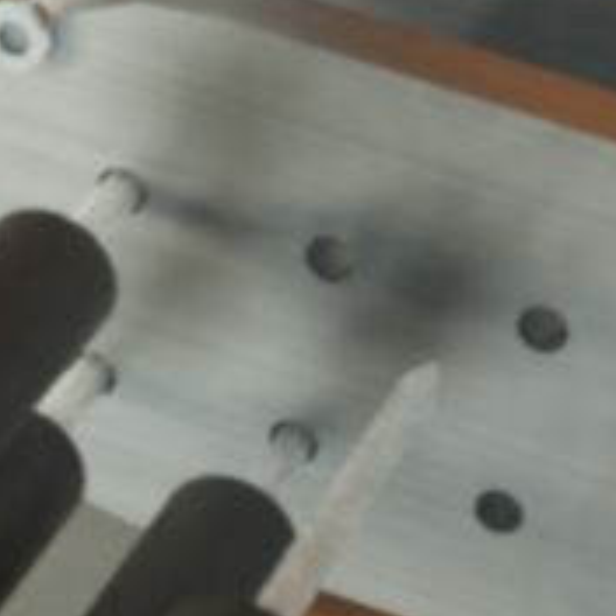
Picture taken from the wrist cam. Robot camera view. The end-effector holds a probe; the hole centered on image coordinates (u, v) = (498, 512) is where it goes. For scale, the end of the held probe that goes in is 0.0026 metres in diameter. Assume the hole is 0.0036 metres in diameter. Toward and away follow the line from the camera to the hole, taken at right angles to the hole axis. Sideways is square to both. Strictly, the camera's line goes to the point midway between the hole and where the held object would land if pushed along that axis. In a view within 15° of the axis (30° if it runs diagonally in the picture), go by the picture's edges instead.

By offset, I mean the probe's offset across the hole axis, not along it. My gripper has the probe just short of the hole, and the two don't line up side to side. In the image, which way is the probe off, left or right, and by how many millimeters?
Left, 9 mm
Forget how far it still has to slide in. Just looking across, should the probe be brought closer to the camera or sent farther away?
farther away
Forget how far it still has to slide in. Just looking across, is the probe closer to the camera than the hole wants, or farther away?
closer
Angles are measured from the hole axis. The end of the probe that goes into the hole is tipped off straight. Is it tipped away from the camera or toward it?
away
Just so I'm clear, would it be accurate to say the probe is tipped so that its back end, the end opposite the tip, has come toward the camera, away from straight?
Yes
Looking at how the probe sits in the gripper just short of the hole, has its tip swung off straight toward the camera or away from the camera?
Its tip has swung 2° away from the camera.
